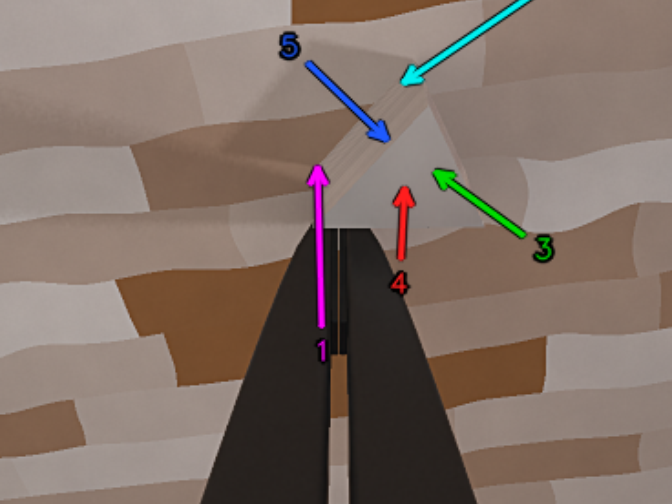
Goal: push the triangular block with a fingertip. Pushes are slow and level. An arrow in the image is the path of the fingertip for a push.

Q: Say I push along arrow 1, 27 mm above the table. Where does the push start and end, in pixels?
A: From (321, 325) to (317, 168)

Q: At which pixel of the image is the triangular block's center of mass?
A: (402, 158)

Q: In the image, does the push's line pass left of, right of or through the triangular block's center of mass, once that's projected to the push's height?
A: Left of it

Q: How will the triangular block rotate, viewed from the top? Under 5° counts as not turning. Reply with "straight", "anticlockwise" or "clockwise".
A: clockwise
